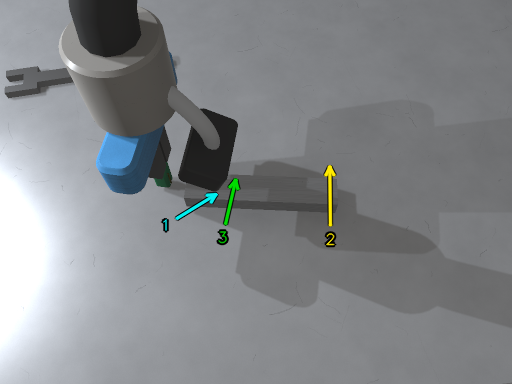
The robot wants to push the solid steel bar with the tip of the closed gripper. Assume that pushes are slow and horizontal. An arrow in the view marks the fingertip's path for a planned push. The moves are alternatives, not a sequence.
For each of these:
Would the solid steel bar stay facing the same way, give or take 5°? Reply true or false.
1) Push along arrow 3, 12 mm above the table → false
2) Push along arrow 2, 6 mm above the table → false
